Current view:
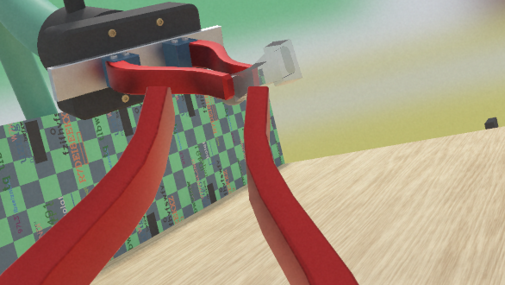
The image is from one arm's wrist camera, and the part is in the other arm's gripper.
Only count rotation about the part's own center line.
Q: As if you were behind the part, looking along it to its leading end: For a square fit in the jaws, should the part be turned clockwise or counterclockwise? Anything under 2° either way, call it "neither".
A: clockwise
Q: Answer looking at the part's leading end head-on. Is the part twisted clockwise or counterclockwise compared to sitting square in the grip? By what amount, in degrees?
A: 6° clockwise
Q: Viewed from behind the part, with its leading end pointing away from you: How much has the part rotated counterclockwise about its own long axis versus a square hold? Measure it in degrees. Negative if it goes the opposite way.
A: 6
